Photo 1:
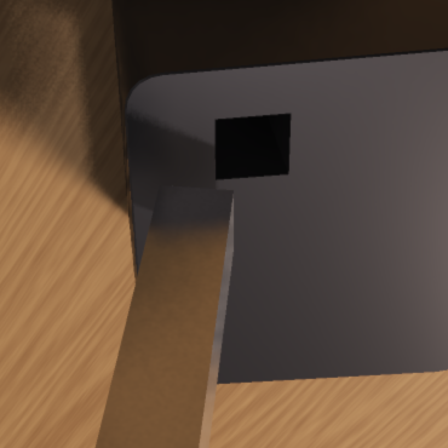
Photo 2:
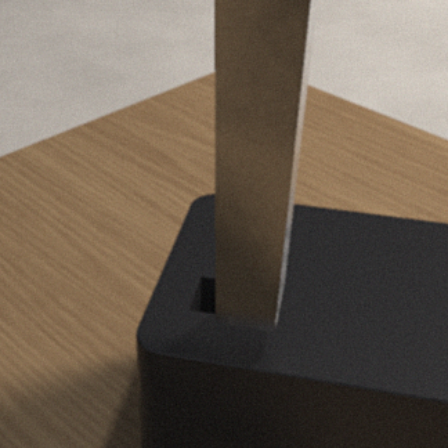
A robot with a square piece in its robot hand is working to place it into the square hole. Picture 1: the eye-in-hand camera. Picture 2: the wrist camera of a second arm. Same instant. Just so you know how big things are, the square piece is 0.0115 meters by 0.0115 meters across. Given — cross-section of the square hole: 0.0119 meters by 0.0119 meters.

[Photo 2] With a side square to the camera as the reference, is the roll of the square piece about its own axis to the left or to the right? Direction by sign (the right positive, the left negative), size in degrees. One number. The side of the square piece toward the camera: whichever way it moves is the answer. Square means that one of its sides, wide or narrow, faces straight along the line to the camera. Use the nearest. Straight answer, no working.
-8

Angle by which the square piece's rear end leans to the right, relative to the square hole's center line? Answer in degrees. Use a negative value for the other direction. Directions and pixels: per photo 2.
-1

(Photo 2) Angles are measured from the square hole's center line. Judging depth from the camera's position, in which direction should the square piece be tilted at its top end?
Away from the camera's position

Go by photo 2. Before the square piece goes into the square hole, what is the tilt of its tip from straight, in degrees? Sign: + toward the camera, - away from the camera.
-14°

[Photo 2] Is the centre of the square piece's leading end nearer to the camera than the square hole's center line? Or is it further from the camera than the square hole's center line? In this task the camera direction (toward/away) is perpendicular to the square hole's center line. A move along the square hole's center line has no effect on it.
Nearer

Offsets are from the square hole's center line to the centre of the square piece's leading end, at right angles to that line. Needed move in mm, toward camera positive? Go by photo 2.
-10.9 mm
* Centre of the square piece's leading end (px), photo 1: (197, 216)
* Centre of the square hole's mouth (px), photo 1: (252, 147)
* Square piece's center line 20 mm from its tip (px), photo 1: (180, 305)
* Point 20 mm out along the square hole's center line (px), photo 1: (277, 225)
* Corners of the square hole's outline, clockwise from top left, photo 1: (214, 119), (291, 113), (288, 174), (215, 180)
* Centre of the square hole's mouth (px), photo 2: (222, 297)
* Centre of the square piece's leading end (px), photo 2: (250, 303)
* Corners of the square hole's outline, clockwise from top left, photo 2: (201, 276), (254, 284), (245, 319), (189, 310)
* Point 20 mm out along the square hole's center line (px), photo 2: (226, 218)
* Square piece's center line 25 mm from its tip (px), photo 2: (255, 214)
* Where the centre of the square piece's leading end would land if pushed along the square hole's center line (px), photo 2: (248, 332)
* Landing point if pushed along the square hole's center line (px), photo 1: (191, 188)

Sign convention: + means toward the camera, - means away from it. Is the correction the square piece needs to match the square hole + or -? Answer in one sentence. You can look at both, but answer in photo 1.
The correction is +.
